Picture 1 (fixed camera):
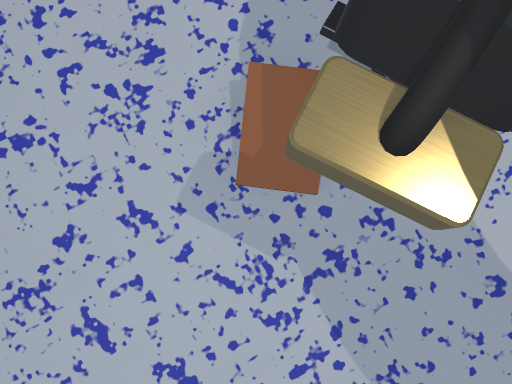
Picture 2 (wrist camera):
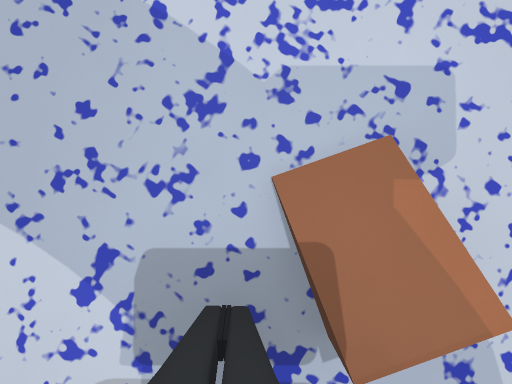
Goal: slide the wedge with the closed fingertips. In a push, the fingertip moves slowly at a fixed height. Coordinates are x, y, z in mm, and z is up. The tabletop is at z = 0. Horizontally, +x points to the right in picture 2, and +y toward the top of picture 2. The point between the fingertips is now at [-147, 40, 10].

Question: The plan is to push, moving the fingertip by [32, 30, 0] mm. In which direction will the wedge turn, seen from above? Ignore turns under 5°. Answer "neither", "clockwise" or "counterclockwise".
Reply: clockwise

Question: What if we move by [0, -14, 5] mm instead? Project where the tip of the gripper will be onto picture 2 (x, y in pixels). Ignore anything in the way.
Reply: [225, 360]

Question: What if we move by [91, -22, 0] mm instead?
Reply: [474, 377]
